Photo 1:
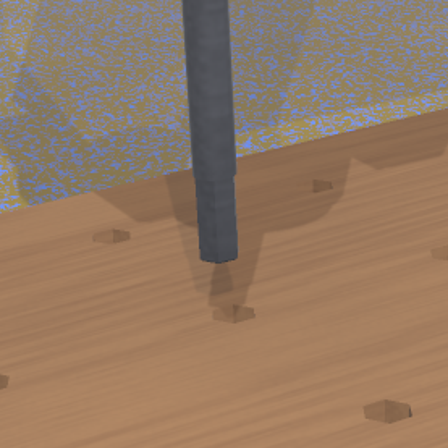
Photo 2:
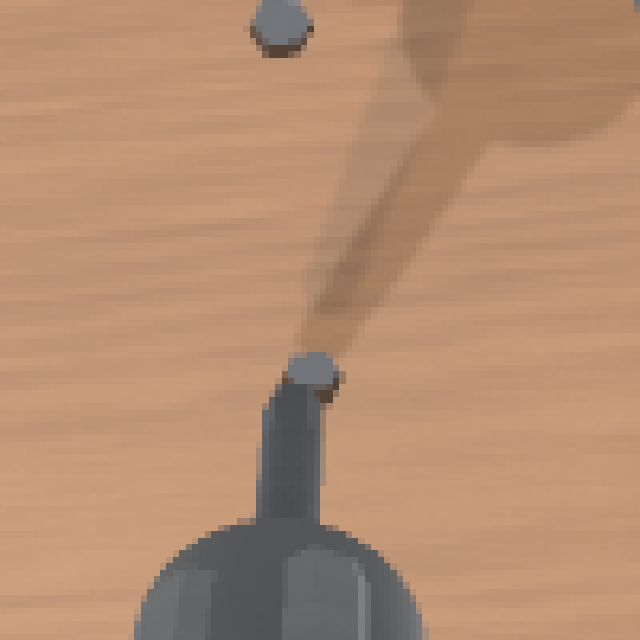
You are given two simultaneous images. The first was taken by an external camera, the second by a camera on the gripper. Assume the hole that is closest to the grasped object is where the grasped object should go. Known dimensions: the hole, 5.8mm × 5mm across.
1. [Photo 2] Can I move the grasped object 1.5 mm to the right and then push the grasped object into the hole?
No. Roll the grasped object 3 degrees anticlockwise, as seen from its tail end. Then make that move, and slide it straight in.

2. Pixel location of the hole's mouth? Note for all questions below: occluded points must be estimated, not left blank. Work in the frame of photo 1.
(233, 313)

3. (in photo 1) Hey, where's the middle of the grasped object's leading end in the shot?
(219, 257)

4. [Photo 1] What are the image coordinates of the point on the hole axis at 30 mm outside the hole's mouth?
(223, 61)

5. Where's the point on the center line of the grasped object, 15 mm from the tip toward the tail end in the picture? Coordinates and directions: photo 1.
(212, 130)

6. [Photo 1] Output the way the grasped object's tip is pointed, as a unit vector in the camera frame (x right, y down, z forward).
[0.06, 0.84, 0.54]

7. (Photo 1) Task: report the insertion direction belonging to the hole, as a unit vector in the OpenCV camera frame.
[0.04, 0.83, 0.56]

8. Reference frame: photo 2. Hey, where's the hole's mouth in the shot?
(311, 379)

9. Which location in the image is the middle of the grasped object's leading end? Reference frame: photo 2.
(293, 407)

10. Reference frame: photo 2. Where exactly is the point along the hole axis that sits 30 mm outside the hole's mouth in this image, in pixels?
(307, 513)

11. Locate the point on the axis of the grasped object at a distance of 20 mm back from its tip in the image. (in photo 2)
(288, 492)

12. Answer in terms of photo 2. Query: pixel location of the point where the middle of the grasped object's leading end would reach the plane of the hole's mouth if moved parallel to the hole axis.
(295, 377)

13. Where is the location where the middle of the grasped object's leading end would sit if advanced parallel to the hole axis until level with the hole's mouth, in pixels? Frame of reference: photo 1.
(221, 315)

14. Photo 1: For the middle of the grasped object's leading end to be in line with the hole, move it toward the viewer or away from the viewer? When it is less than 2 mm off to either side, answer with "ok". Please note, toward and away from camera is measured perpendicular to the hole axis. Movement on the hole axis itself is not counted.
ok
